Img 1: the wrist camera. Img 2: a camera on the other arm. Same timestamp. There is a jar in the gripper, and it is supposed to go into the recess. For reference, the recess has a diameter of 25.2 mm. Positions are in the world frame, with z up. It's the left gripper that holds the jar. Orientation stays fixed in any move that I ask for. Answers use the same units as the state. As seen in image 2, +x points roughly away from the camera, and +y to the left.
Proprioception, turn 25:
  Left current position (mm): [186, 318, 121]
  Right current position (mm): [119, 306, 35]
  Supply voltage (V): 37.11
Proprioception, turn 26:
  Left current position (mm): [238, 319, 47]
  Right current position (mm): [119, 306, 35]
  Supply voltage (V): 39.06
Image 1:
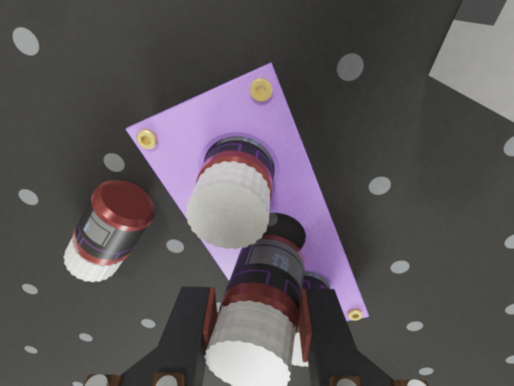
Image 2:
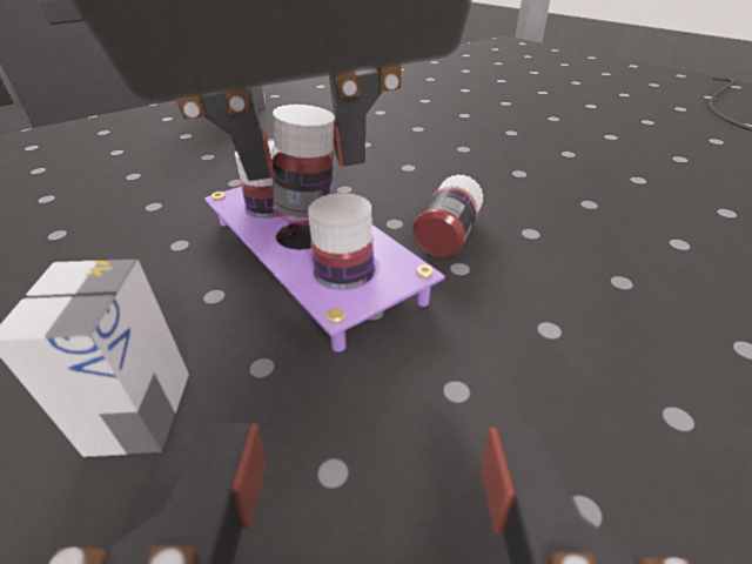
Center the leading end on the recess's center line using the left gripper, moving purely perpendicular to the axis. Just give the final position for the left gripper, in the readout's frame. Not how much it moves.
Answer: [238, 320, 47]

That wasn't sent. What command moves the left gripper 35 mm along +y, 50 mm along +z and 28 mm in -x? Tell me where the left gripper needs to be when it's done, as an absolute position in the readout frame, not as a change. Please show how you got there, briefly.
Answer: Now at [238, 319, 47]
Move by [-28, 35, 50]
x: 238 - 28 = 210
y: 319 + 35 = 354
z: 47 + 50 = 97
Answer: [210, 354, 97]
